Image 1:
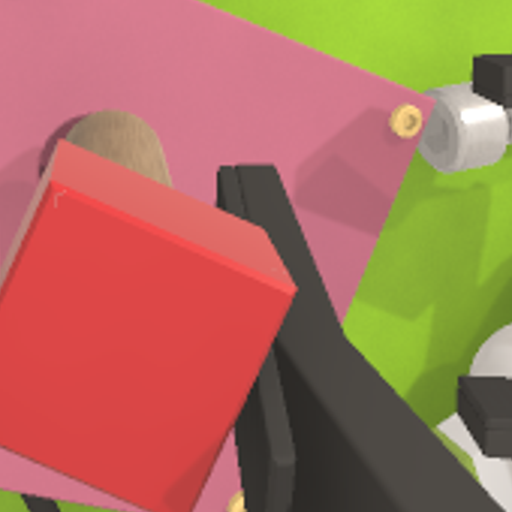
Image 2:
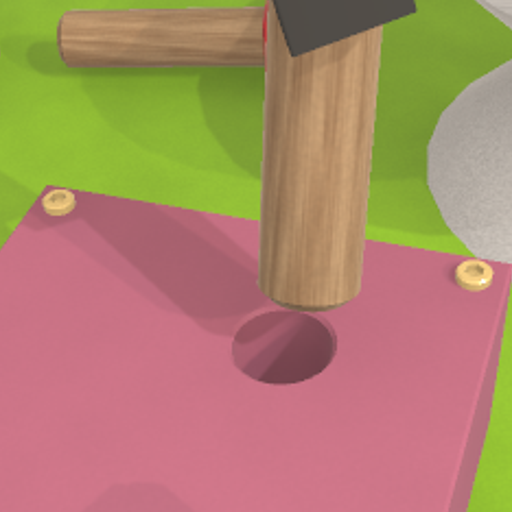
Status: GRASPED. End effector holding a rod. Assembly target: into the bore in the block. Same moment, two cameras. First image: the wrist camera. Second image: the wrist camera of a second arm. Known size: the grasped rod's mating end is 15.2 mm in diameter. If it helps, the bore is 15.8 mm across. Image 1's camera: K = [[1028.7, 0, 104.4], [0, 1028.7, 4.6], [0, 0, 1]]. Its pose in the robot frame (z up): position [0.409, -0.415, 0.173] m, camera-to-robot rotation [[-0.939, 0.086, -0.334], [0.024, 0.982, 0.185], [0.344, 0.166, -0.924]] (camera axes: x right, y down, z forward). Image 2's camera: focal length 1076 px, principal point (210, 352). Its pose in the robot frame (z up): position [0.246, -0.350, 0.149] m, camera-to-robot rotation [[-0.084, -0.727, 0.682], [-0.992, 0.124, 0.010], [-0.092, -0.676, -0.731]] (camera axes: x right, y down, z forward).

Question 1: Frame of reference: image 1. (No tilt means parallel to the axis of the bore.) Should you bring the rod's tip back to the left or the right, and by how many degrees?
The left, 20.0°
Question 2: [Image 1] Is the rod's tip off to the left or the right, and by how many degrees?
The right, 20.0°
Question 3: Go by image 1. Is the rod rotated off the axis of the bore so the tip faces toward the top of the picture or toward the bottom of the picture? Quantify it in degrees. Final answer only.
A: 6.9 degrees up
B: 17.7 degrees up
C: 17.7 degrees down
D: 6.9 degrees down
D
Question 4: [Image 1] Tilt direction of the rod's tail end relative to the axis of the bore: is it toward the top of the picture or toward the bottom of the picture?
Up
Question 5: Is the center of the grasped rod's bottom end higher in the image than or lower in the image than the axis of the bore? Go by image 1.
Higher
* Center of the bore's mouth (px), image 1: (88, 165)
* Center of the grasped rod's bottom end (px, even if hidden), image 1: (111, 158)
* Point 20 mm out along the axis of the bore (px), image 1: (135, 210)
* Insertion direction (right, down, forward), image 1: [-0.34, -0.17, 0.92]
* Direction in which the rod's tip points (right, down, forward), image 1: [0.00, -0.06, 1.00]
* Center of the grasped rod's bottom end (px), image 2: (308, 295)
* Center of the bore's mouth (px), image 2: (282, 343)
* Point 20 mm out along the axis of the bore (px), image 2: (276, 247)
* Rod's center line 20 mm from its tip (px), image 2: (316, 165)
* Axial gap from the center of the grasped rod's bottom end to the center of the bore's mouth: 9.9 mm
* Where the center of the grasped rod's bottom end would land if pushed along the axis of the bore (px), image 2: (309, 341)
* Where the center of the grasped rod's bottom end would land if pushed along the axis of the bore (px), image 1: (89, 139)
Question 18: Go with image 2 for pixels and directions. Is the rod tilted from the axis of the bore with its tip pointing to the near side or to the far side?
Near side
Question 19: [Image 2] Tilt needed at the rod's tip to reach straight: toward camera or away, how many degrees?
Away, 20.6°
